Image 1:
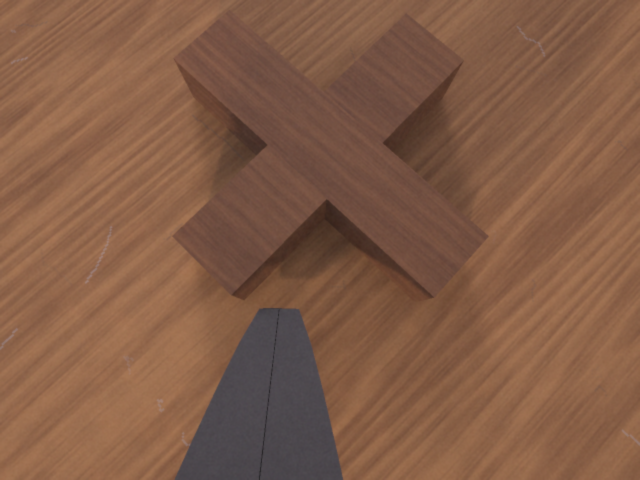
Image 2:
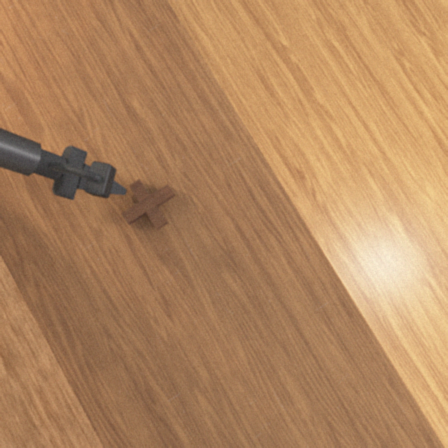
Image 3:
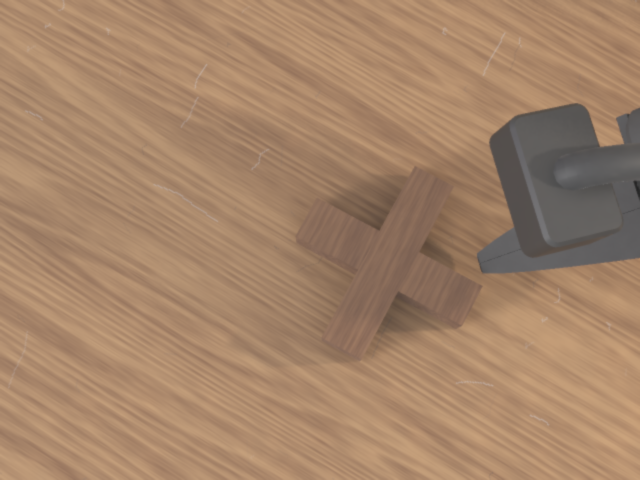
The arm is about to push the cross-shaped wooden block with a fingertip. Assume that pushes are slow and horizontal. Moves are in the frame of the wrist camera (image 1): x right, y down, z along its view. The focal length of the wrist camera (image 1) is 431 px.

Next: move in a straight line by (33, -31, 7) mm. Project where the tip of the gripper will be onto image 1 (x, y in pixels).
(390, 211)

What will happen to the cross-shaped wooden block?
It slides, and turns counterclockwise by about 15° (seen from above).

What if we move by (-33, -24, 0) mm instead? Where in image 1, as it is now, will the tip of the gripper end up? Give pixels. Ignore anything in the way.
(163, 234)
